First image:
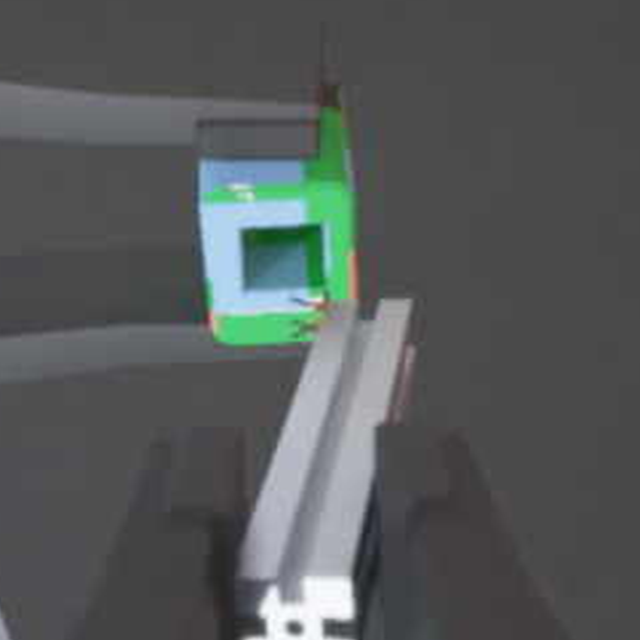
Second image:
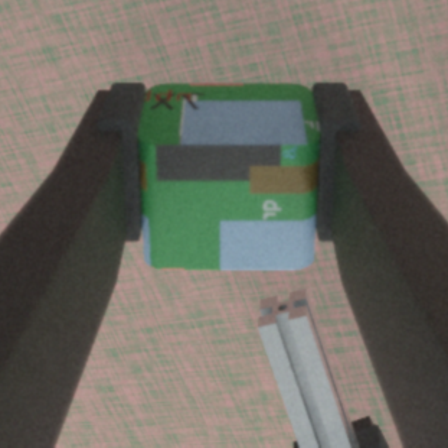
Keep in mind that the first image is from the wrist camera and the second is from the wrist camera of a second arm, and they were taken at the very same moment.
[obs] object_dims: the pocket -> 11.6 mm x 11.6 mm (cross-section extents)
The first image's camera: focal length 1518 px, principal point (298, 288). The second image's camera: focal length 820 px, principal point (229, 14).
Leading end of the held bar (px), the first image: (372, 337)
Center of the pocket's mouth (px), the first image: (284, 259)
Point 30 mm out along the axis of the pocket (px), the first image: (292, 416)
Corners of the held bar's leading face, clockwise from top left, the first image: (328, 300), (411, 299), (415, 374), (334, 374)
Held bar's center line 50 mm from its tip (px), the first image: (310, 567)
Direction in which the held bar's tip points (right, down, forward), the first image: [0.16, -0.39, 0.91]
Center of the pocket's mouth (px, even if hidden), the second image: (239, 232)
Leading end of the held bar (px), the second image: (282, 307)
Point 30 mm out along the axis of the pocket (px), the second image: (238, 360)
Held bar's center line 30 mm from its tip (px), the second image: (325, 432)
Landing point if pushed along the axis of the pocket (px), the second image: (286, 198)
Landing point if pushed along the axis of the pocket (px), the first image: (356, 204)
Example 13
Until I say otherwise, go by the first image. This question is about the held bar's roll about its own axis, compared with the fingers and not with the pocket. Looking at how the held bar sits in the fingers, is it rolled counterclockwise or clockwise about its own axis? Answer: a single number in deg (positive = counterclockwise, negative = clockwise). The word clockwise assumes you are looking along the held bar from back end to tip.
3
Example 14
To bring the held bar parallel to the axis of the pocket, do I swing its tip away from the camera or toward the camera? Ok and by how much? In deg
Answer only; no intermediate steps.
Toward, 19°
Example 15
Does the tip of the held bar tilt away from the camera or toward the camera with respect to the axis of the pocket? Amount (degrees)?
Away, 19°
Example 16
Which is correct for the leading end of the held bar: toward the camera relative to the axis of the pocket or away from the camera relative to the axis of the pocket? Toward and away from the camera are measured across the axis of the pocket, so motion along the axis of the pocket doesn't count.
Toward
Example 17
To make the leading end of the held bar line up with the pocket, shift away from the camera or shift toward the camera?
Away
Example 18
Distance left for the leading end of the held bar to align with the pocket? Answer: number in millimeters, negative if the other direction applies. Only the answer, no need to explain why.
10.5
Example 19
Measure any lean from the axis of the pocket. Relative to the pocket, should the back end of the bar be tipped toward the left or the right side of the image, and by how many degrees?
Toward the right side, 10 degrees
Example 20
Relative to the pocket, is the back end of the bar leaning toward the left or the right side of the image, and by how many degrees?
Toward the left side, 10 degrees
